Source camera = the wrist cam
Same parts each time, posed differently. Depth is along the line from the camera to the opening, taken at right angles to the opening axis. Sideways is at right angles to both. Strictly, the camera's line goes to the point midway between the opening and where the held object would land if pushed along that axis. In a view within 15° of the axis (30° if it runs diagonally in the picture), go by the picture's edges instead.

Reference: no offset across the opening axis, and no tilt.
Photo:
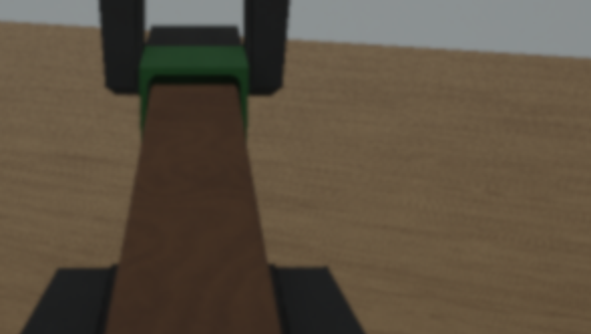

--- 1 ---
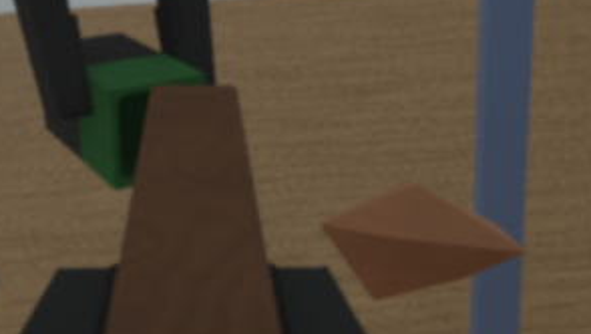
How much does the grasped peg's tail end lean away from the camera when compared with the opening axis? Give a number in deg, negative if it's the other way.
-23
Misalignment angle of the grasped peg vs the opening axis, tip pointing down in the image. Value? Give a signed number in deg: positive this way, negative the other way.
-15
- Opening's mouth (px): (160, 131)
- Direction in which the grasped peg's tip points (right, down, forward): [-0.03, -0.19, 0.98]
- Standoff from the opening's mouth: 0.0136 m

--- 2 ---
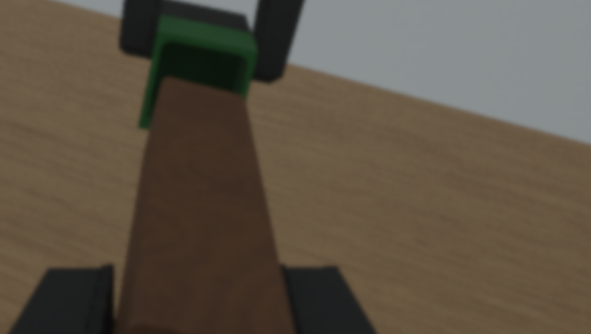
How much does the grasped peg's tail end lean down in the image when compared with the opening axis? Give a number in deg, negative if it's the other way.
0
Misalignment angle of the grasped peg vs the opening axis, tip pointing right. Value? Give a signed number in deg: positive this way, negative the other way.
0
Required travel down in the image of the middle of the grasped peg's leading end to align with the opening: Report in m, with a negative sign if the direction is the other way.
-0.0030
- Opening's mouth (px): (197, 90)
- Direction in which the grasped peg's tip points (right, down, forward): [-0.04, -0.20, 0.98]
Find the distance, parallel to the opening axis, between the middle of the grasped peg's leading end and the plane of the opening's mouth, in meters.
Hard to tell when looking along the axis: about 0.0100 to 0.0290 m. A look from the side would settle it.

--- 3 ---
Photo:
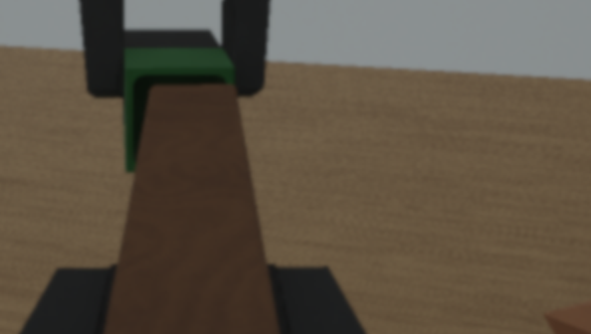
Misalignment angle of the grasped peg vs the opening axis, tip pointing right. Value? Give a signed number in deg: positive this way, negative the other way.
+5
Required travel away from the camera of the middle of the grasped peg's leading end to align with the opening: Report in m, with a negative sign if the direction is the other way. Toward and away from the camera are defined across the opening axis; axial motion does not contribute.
-0.0007
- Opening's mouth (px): (179, 120)
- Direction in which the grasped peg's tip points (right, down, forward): [-0.03, -0.19, 0.98]
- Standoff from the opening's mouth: 0.0046 m

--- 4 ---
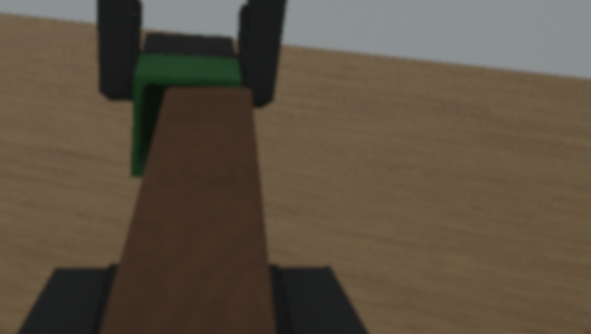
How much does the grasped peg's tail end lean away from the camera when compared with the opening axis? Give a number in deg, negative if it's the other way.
0
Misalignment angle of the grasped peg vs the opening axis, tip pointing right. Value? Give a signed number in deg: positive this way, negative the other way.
+2
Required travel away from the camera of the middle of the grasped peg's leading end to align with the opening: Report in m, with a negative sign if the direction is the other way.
+0.0021
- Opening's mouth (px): (185, 129)
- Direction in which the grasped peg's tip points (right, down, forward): [0.00, -0.19, 0.98]
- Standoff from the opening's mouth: 0.0071 m

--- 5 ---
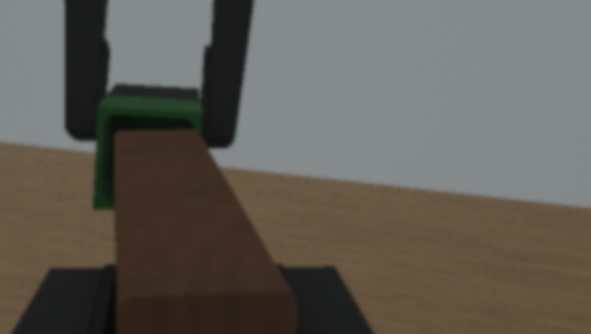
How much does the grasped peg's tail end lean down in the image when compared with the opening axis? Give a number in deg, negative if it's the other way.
0
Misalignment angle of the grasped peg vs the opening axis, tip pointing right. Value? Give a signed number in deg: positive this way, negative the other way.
-5
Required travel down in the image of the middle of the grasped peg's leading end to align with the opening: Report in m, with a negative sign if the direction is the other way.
-0.0004
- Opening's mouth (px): (147, 161)
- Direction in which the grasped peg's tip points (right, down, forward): [-0.12, -0.06, 0.99]
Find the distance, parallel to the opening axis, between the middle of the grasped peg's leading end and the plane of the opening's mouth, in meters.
Hard to tell when looking along the axis: about 0.0040 to 0.0240 m. A look from the side would settle it.

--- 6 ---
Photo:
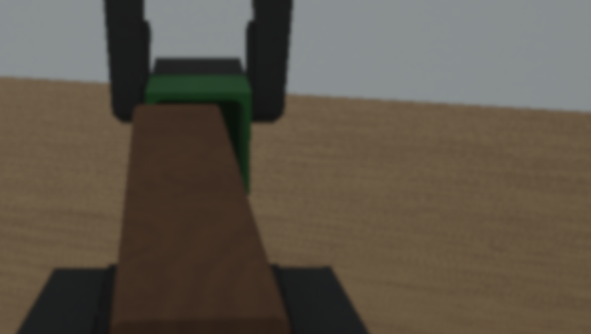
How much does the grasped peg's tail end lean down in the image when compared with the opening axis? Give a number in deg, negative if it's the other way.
0
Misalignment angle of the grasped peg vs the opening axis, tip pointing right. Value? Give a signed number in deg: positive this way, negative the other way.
-2
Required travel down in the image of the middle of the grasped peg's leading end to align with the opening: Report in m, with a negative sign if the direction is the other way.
+0.0017
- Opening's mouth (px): (198, 144)
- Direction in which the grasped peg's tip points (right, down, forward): [-0.08, -0.14, 0.99]
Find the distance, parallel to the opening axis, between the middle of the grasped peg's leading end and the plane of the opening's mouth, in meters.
Hard to tell when looking along the axis: about 0.0020 to 0.0220 m. A look from the side would settle it.

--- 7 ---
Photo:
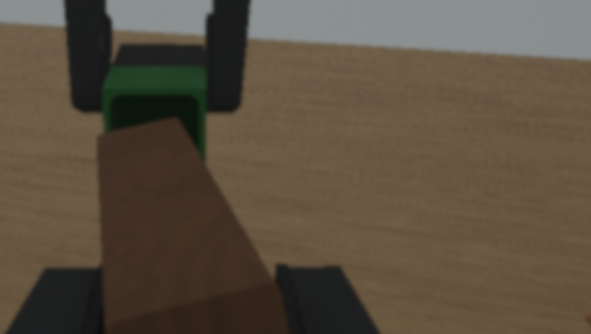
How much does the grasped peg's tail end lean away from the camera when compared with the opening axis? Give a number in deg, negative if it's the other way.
-8
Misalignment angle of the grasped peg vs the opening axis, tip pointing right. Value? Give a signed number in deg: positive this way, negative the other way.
-6
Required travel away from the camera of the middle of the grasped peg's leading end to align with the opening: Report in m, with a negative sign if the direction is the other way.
-0.0017
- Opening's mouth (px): (154, 138)
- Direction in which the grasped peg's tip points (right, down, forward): [-0.15, -0.08, 0.99]
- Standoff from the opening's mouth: 0.0133 m
